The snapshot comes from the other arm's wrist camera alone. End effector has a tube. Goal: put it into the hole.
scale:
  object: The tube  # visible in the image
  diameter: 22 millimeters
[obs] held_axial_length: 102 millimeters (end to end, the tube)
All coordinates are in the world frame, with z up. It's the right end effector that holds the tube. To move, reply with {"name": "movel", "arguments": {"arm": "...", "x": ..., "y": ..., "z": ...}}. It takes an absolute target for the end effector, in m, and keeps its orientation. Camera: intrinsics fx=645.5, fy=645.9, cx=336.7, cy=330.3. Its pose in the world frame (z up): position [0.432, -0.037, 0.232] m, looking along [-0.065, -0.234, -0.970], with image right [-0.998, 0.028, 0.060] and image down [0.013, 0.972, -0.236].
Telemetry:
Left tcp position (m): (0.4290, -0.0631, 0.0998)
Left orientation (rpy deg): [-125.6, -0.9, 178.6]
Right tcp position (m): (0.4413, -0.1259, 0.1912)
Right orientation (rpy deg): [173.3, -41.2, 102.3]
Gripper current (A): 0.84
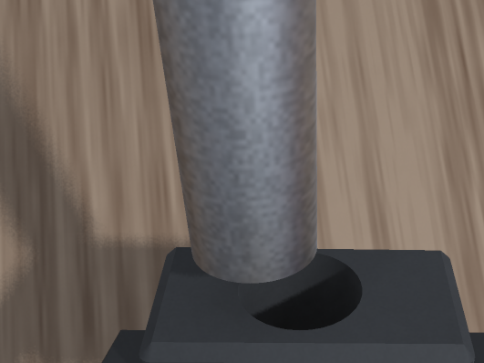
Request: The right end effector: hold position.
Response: {"name": "movel", "arguments": {"arm": "right", "x": 0.4413, "y": -0.1259, "z": 0.1912}}
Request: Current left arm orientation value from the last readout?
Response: [-125.6, -0.9, 178.6]
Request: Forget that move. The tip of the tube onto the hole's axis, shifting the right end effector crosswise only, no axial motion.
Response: {"name": "movel", "arguments": {"arm": "right", "x": 0.4333, "y": -0.1271, "z": 0.1904}}
